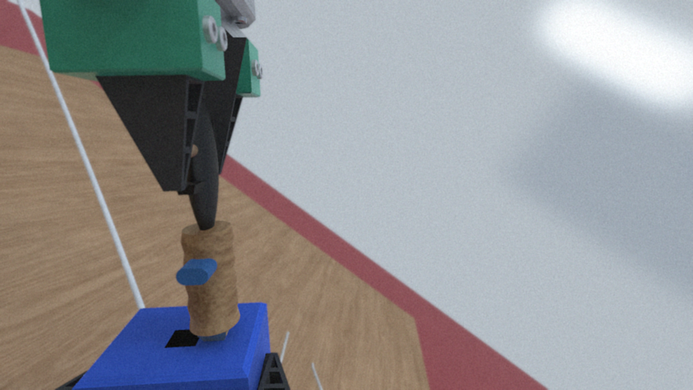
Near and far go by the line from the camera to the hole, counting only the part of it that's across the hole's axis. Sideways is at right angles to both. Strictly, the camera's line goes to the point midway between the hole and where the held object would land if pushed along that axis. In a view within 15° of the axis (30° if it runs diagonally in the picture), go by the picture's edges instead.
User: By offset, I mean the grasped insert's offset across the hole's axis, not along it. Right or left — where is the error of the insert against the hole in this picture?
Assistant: Right

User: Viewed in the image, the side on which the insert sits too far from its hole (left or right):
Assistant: Right

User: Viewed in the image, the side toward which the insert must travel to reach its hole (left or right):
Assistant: Left

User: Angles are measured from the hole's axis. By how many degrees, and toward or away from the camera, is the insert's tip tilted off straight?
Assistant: 4 degrees, toward the camera.
